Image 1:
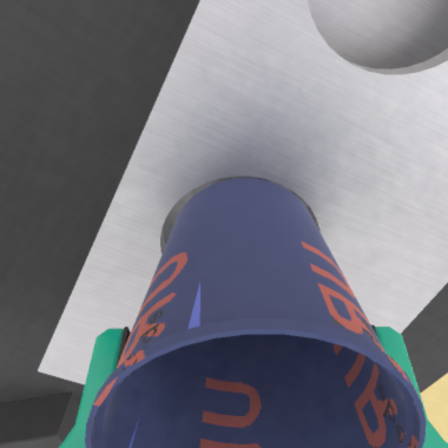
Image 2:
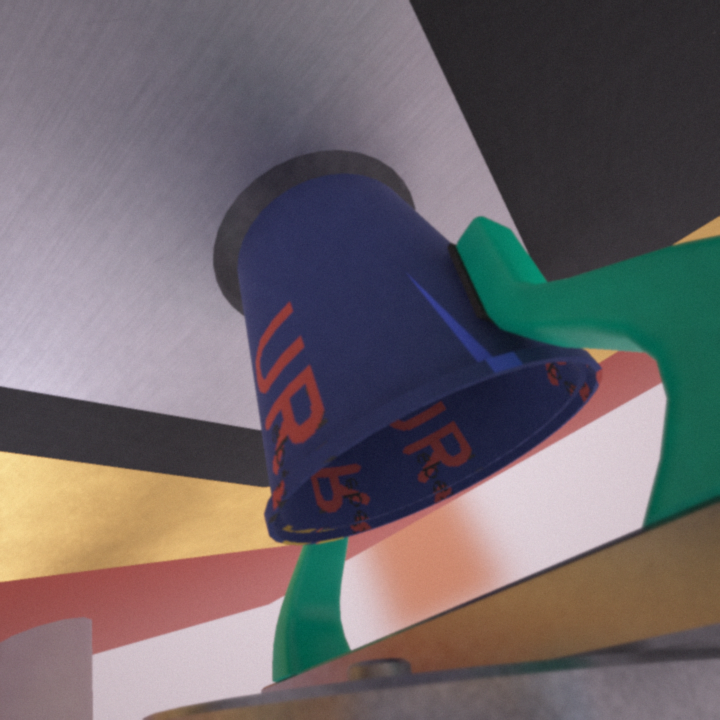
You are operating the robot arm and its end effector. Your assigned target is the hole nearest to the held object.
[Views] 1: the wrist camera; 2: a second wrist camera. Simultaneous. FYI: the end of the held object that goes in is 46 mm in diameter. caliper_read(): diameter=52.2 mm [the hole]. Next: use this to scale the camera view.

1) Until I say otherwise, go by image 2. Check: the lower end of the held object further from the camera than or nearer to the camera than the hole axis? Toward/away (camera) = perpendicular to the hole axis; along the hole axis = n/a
Further
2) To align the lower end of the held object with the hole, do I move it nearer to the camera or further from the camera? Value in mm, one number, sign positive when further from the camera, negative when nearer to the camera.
-2
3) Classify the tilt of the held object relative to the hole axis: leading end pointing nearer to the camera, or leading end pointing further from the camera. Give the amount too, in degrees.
0°
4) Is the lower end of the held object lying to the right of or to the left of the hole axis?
Right
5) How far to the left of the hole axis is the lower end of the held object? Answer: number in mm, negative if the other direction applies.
-1
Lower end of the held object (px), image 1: (243, 240)
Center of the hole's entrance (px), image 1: (240, 246)
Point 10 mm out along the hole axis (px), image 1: (241, 268)
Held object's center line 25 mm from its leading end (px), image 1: (247, 302)
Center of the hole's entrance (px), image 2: (322, 257)
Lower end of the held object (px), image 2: (329, 262)
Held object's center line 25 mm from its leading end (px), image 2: (367, 333)
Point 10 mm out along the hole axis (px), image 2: (335, 283)
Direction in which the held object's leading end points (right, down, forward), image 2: [-0.37, -0.77, 0.52]
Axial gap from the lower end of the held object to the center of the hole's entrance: 0 mm
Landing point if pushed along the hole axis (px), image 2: (329, 261)
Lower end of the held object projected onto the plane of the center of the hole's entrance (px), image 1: (243, 239)
